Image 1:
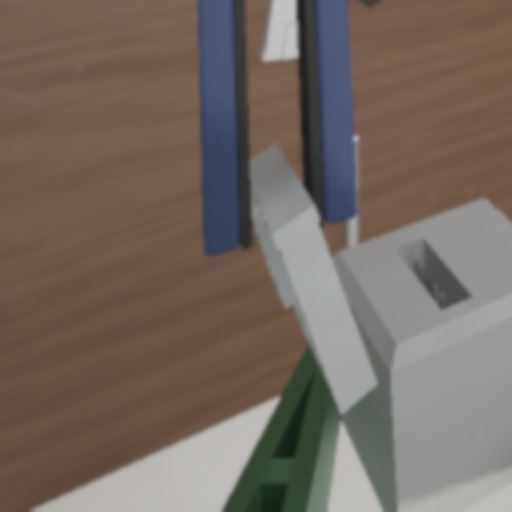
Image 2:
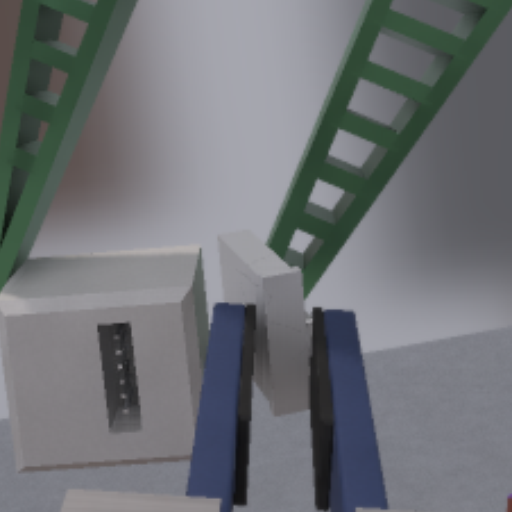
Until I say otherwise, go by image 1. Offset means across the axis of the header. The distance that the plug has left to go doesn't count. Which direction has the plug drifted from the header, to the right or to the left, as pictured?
It has drifted to the left.

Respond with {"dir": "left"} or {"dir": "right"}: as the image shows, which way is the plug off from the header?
{"dir": "left"}

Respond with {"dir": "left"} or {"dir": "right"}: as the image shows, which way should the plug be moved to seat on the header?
{"dir": "right"}

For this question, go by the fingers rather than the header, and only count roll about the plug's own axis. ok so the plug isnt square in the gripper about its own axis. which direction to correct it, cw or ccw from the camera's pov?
cw

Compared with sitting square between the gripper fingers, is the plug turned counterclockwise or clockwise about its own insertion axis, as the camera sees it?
Counterclockwise

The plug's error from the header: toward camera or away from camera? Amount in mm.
Toward camera, 20.8 mm.

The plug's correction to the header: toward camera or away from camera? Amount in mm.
Away from camera, 20.8 mm.

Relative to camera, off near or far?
Near

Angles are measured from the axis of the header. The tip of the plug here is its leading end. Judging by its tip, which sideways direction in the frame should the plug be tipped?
Left

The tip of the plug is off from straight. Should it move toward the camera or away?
toward
